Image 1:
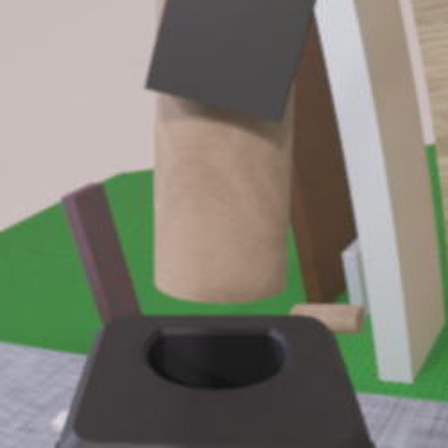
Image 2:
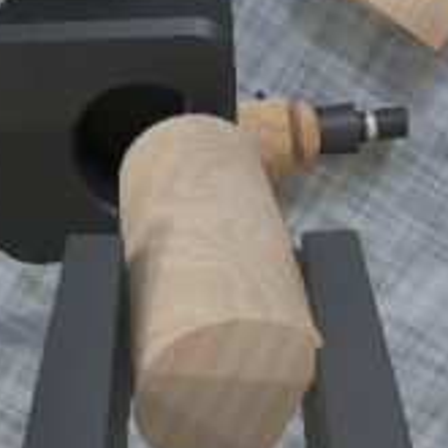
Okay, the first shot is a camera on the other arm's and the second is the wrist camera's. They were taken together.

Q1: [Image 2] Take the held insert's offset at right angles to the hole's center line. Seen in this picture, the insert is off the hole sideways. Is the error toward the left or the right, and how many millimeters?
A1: Toward the right, 8.1 mm
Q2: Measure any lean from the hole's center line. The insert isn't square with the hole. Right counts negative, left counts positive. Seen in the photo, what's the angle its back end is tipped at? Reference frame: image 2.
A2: -7°
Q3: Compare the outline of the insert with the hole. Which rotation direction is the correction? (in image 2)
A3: Counterclockwise
